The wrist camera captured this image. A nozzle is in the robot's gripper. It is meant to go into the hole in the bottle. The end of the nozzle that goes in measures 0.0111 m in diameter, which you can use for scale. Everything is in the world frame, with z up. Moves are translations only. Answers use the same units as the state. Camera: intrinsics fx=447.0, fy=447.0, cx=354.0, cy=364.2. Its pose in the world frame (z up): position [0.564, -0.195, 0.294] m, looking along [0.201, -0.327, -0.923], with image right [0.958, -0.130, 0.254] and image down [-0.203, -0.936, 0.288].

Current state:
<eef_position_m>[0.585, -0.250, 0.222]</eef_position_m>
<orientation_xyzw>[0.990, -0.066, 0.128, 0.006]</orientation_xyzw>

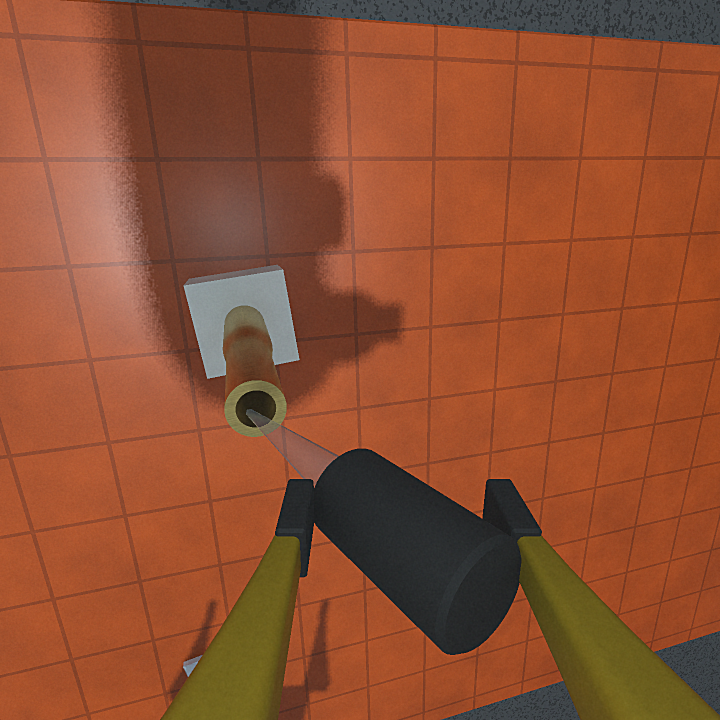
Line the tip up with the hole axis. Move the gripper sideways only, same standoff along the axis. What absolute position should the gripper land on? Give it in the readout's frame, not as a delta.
[0.587, -0.250, 0.222]
